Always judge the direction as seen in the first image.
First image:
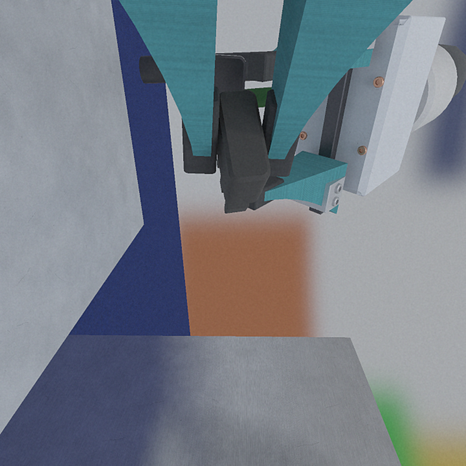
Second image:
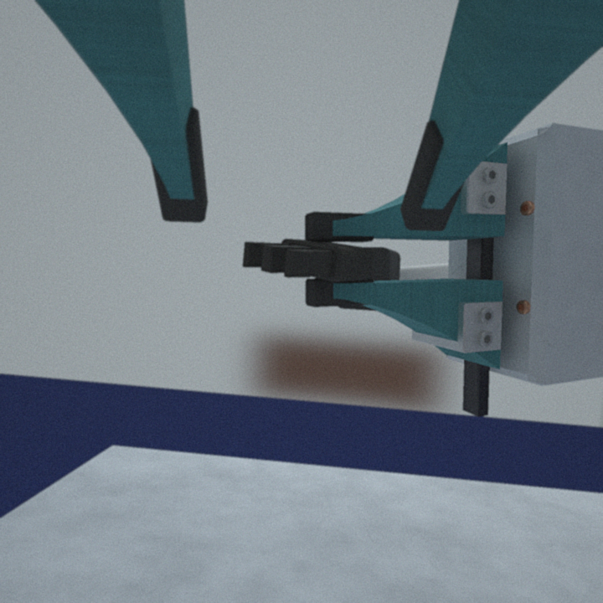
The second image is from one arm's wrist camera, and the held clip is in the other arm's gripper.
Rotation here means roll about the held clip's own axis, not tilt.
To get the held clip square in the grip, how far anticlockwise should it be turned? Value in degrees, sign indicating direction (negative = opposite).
-9
